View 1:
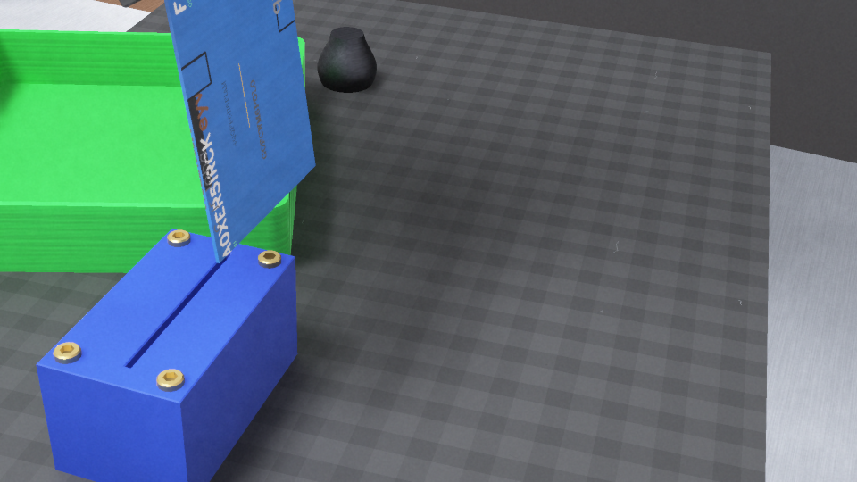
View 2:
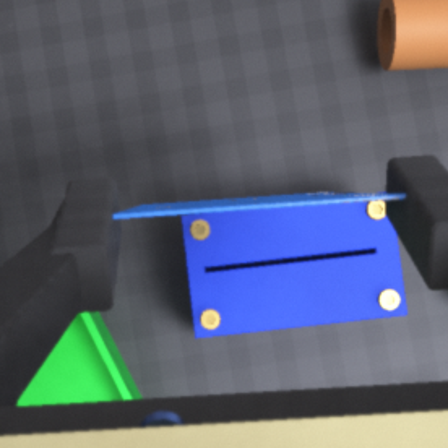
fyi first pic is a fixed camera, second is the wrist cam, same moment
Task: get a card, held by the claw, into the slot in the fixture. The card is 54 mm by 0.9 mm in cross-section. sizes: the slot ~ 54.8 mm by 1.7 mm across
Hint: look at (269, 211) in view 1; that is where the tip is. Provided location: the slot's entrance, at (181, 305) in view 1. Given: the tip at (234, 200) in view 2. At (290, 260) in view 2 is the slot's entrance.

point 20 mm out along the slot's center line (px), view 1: (176, 242)
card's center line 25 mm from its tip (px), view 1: (255, 124)
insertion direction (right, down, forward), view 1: [-0.04, 0.84, 0.54]
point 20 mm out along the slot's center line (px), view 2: (297, 257)
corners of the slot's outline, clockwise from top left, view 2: (206, 267), (373, 248), (374, 253), (207, 272)
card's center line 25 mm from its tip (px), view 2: (239, 201)
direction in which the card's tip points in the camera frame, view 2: [0.04, -0.05, 1.00]
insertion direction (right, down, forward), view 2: [0.05, 0.08, 1.00]
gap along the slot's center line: 24.4 mm
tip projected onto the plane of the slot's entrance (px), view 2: (230, 208)
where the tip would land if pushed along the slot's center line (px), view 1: (272, 286)
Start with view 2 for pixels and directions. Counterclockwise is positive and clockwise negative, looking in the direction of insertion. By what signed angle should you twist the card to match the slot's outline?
+3°
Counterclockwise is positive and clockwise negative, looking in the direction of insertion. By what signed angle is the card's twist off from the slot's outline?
-3°
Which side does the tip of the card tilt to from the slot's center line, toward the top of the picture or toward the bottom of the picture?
up
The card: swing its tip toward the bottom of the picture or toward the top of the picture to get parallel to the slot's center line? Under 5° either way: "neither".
down
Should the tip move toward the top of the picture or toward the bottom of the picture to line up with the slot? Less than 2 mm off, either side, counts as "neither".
down
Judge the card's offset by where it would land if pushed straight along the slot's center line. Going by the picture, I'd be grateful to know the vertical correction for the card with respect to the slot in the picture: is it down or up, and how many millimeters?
Down, 16.7 mm
